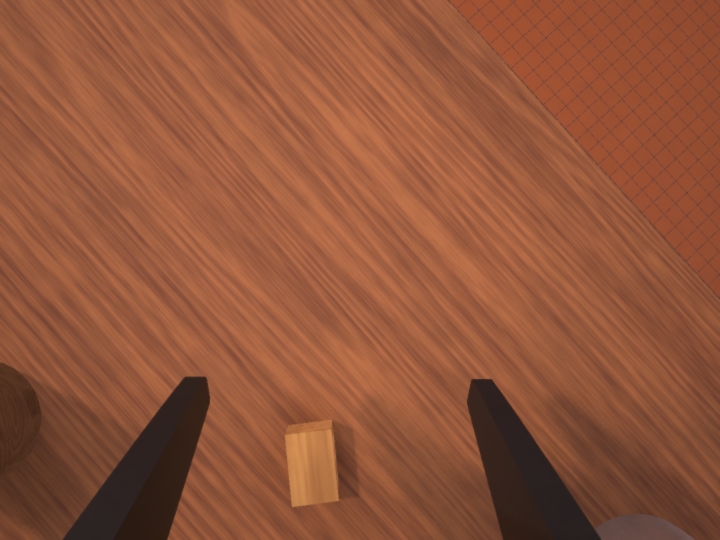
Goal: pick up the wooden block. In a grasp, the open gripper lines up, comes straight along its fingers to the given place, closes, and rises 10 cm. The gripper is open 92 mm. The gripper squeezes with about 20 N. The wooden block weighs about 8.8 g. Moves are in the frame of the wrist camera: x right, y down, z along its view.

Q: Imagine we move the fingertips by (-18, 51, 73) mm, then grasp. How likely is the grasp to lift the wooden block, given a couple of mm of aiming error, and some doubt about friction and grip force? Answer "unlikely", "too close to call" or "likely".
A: likely

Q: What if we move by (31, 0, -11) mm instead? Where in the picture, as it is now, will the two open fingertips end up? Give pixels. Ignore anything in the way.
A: (292, 397) and (570, 399)

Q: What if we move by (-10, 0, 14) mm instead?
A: (196, 378) and (435, 380)

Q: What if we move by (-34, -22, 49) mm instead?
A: (172, 311) and (370, 314)

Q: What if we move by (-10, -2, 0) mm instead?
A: (179, 382) and (440, 384)
